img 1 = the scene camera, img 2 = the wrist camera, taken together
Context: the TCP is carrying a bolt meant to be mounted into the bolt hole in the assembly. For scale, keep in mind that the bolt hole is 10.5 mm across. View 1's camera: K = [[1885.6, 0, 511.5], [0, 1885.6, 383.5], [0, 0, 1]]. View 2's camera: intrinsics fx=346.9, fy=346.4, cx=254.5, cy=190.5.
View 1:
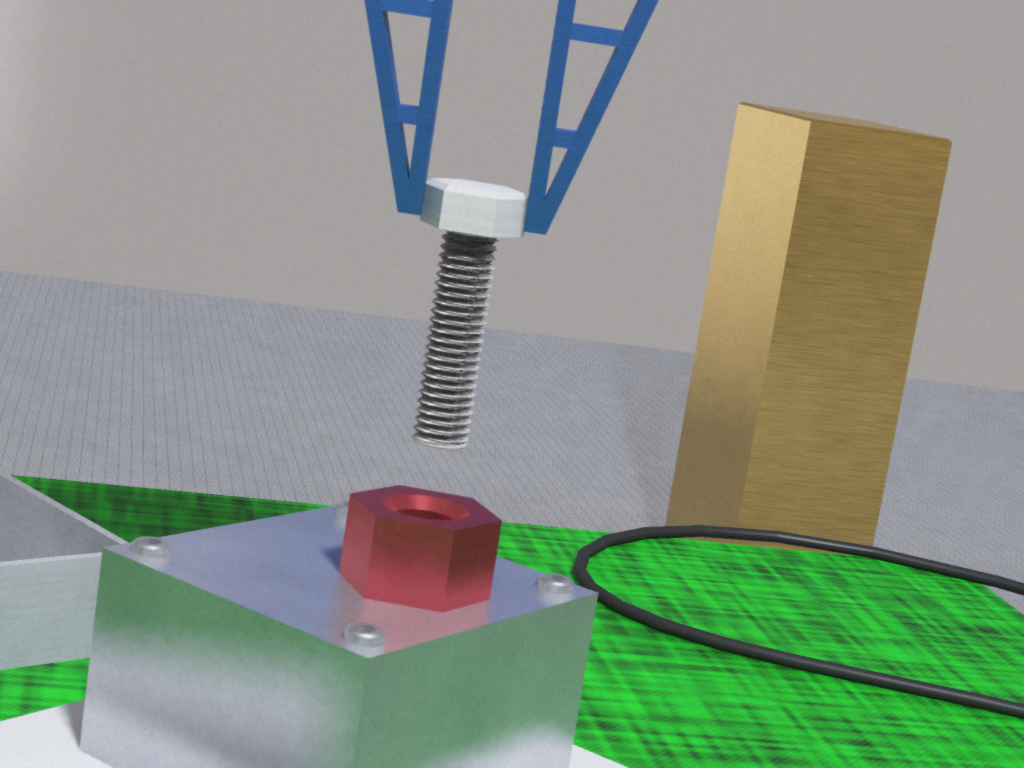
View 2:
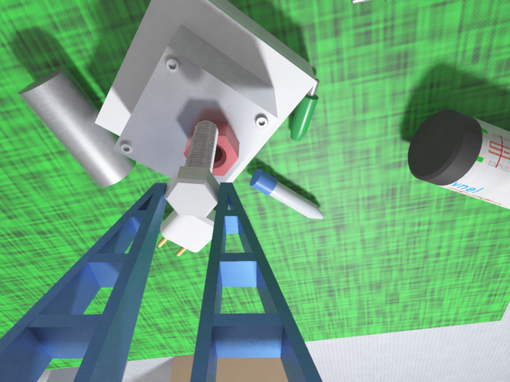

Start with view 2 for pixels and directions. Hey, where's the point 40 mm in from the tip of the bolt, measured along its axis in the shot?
[193, 190]
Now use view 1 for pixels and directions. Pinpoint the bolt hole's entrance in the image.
[425, 506]
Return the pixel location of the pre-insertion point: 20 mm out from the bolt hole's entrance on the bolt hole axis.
[443, 389]
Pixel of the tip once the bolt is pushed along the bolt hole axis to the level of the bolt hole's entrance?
[433, 481]
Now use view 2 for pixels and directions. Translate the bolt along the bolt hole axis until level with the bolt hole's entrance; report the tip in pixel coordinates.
[208, 122]
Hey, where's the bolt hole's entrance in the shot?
[211, 156]
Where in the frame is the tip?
[206, 130]
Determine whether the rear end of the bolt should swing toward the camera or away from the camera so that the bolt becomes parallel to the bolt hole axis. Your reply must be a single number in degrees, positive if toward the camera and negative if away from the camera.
0
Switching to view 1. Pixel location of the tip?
[439, 442]
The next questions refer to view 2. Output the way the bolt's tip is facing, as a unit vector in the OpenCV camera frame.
[0.00, -0.63, 0.78]
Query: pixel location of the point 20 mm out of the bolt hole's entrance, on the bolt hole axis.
[206, 182]
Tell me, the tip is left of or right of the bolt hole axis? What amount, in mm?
left, 4.0 mm
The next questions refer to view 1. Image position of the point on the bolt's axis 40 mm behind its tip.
[473, 216]
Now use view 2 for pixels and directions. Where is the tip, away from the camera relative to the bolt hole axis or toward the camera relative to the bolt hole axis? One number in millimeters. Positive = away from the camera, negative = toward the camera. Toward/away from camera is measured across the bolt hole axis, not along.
-17.0
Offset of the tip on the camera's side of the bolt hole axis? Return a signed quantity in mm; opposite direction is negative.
+17.0
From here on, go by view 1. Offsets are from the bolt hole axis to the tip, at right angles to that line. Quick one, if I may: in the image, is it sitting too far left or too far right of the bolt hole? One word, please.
right
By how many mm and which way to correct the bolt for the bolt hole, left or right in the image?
0.7 mm left
